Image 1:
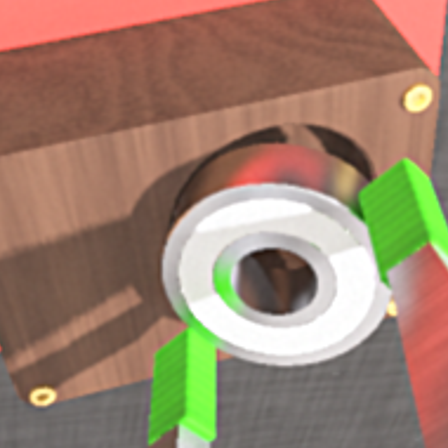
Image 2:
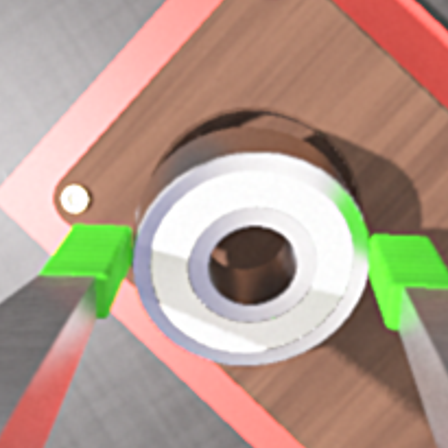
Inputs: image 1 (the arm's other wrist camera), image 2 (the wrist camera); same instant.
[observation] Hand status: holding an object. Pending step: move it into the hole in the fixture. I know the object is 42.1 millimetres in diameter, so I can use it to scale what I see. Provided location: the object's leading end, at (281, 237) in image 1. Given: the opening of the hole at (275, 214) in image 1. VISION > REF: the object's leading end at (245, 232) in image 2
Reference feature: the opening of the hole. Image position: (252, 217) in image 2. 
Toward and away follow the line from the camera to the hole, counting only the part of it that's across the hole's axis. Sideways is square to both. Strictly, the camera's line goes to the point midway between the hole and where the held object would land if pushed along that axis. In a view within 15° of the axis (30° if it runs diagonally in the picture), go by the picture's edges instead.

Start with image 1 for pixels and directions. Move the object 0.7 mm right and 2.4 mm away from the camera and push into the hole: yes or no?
No. Tilt the object's tail end 19 deg right and 14 deg away from the camera, pivoting on its leading end. Then make that move, and slide it straight in.
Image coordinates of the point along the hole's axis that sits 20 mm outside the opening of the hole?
(307, 282)
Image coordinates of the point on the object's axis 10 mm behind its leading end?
(276, 269)
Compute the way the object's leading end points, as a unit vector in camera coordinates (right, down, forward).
[0.14, -0.59, 0.80]
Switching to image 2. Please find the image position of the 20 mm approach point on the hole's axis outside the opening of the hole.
(241, 223)
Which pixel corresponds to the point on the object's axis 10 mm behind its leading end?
(251, 256)
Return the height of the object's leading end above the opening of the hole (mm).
9.0 mm
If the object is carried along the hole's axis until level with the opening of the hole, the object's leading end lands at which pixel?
(250, 229)
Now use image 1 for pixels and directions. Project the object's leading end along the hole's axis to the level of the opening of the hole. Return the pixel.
(268, 208)
